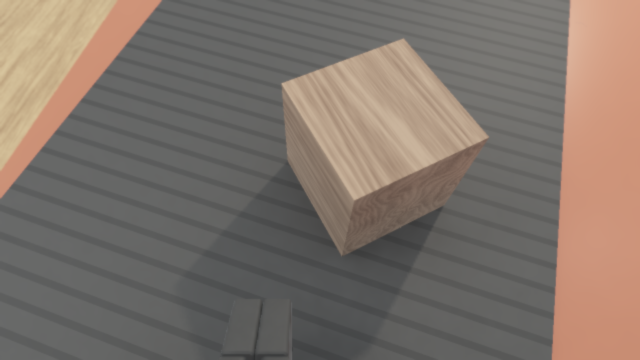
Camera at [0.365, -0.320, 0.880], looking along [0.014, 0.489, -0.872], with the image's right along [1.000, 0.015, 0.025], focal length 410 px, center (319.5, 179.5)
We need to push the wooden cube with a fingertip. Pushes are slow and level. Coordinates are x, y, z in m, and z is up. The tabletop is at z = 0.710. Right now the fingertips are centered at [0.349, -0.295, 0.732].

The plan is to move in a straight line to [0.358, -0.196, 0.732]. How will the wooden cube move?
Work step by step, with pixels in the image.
The push goes from [264, 326] to [300, 103].
In the image, it goes mostly up.
The center of mass is at [371, 151]. Projected to the push's height, it's at [370, 157].
The push's line passes left of the center of mass.
Pushing up, left of the center of mass, turns it clockwise.
Answer: It slides, and turns clockwise by about 30° (seen from above).
